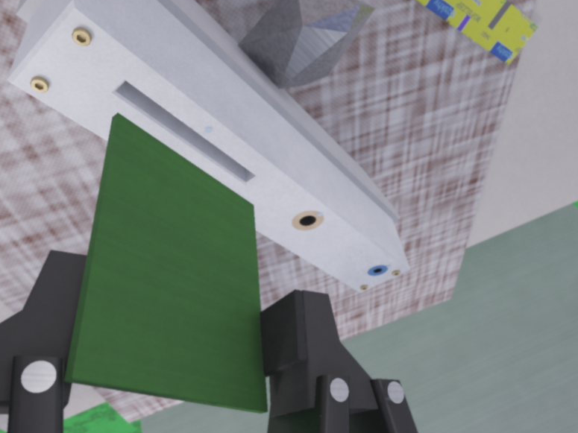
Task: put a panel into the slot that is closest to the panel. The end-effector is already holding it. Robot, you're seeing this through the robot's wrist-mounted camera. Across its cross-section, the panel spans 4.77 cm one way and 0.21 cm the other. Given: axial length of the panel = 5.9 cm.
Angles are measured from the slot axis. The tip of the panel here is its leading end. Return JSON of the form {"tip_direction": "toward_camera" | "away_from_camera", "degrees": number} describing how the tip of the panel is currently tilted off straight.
{"tip_direction": "toward_camera", "degrees": 3}
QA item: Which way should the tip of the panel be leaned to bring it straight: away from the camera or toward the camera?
The tip should be leaned 3° away from the camera.
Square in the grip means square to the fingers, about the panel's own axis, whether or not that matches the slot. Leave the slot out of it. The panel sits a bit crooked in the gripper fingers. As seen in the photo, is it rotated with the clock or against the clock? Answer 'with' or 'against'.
with
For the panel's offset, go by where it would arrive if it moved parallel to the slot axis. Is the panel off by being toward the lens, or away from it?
Toward the lens, 4.1 mm.
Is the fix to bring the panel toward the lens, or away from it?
Away from the lens, 4.1 mm.
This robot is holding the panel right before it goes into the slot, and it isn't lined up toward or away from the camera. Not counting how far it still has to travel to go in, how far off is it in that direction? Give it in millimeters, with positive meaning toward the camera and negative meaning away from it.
+4.1 mm
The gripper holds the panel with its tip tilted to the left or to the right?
The tip is tilted to the right.
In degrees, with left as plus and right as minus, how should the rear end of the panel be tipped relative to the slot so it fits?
-2°
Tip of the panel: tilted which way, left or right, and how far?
2° to the right
